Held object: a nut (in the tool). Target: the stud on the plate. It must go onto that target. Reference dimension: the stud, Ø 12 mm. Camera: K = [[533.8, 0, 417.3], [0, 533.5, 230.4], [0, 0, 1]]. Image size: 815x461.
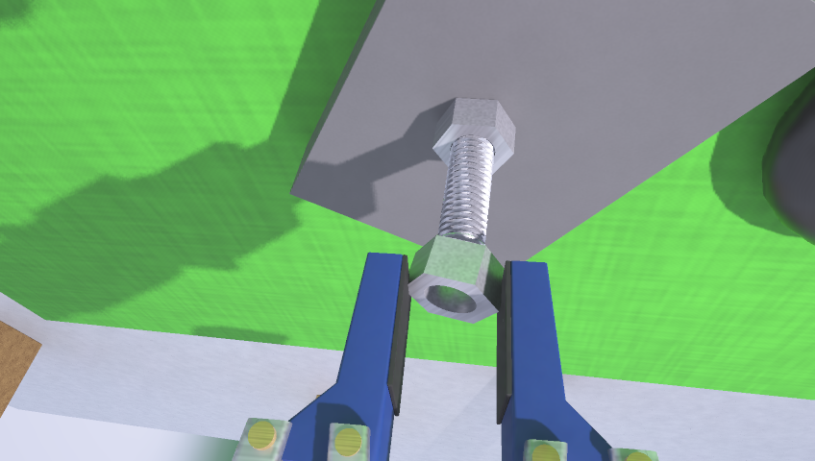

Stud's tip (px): (460, 248)
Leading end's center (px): (461, 261)
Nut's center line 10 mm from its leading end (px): (450, 299)
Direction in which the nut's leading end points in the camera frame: [0.29, -0.80, 0.52]
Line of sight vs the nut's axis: 60°
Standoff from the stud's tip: 4 mm
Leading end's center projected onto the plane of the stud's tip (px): (463, 245)
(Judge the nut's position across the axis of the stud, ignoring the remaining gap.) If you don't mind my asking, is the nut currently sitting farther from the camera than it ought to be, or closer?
closer
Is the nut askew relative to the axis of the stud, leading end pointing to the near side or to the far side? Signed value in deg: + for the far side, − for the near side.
-1
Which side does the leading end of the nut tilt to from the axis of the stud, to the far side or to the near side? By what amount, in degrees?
Near side, 1°
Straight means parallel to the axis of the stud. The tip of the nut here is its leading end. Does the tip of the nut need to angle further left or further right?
Further left
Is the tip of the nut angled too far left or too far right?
Too far right
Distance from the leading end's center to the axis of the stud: 1 mm
